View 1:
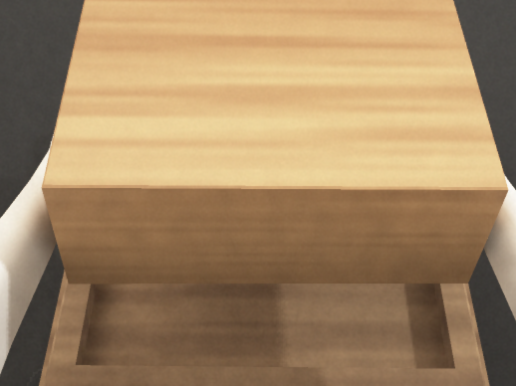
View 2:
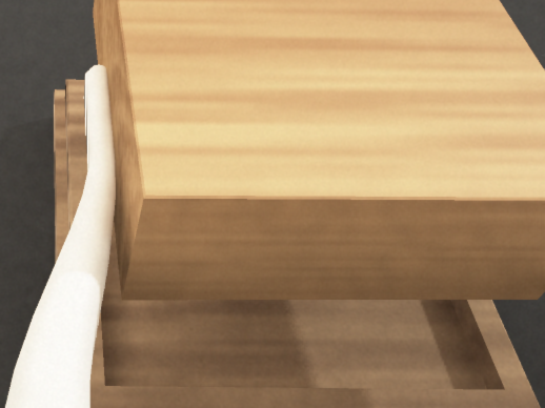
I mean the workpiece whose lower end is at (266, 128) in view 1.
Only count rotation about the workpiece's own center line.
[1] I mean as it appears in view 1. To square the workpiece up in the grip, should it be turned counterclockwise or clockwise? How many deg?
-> Clockwise, 1°
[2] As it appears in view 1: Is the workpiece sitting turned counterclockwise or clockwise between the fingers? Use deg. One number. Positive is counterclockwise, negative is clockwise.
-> 1
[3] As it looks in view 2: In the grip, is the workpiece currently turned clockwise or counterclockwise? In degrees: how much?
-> Counterclockwise, 1°
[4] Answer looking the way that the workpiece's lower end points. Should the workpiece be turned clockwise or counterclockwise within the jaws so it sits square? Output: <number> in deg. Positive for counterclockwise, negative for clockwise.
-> -1
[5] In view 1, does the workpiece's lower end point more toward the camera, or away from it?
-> Away
